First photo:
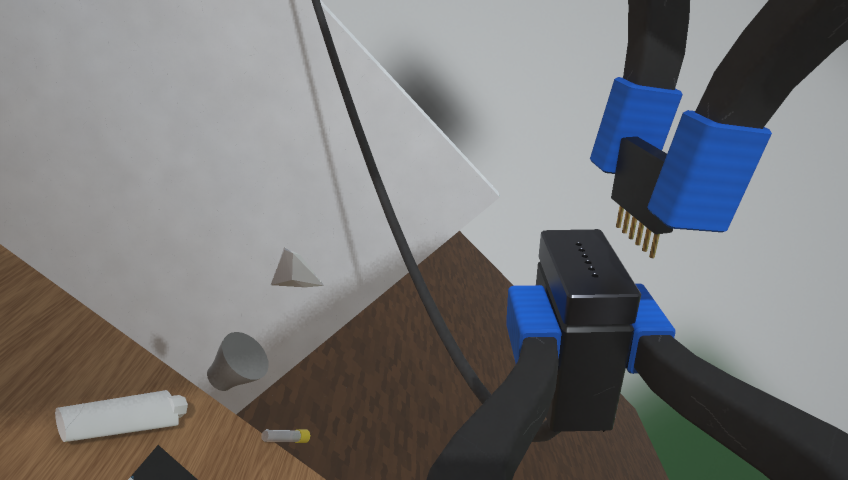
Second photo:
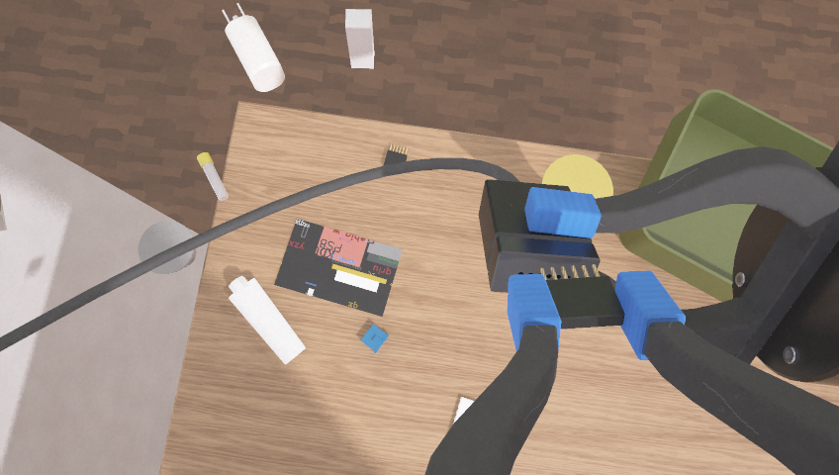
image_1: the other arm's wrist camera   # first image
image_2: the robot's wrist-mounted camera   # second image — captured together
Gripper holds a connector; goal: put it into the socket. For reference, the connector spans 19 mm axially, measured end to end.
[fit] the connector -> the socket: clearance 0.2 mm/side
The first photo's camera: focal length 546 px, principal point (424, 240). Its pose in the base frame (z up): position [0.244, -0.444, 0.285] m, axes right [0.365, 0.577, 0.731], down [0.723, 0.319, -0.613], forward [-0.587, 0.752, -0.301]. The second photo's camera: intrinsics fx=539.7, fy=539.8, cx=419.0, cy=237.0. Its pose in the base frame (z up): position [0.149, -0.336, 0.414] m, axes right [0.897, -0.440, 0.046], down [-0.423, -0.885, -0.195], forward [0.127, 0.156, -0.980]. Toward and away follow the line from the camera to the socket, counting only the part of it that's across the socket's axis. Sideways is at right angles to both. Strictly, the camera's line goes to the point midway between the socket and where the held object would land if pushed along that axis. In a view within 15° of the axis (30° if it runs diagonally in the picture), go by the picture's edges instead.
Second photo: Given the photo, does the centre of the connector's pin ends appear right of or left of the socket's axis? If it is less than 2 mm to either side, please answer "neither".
right
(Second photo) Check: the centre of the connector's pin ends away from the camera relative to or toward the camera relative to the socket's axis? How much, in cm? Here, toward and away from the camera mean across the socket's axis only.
toward, 0.59 cm
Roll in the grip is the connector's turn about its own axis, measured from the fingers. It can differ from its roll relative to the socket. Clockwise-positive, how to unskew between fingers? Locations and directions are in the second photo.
+3°
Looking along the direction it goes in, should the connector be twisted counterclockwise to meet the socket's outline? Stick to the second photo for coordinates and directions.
No.
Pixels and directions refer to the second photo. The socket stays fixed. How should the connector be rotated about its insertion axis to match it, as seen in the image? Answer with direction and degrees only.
clockwise 11 degrees
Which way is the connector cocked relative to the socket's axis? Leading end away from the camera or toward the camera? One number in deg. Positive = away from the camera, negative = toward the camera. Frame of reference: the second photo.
1
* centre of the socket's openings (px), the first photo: (586, 258)
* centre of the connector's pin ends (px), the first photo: (634, 241)
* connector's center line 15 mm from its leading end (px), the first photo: (648, 171)
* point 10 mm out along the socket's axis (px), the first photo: (592, 216)
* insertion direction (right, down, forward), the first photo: [0.02, 0.87, 0.49]
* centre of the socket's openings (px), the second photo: (544, 276)
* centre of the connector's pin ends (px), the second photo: (567, 267)
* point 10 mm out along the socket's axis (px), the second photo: (551, 302)
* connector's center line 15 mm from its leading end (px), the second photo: (582, 309)
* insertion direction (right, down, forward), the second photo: [0.00, -0.60, 0.80]
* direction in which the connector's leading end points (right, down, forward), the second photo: [0.00, -0.59, 0.81]
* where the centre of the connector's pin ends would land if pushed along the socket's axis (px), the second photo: (562, 253)
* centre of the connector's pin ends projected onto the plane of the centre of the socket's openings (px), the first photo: (629, 265)
